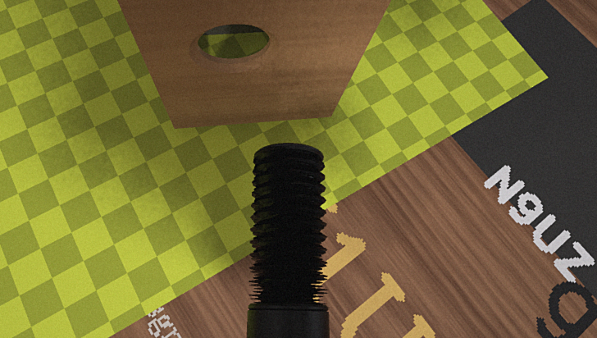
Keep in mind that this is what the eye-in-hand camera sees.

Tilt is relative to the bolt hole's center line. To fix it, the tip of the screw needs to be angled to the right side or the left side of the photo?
It needs to be angled to the left side.
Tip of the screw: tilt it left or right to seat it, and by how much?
Left by 7°
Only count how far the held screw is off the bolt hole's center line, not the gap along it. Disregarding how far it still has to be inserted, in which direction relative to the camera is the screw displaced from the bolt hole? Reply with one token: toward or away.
away
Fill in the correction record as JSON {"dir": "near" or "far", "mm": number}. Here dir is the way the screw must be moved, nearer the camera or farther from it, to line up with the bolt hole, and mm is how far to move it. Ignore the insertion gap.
{"dir": "near", "mm": 1.2}
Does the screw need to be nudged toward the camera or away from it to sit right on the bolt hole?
Toward it
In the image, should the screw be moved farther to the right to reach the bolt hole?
No
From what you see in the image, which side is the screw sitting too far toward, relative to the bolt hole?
The right
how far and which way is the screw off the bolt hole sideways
9.8 mm right
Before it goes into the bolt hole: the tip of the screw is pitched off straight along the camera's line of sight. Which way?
Away from the lens
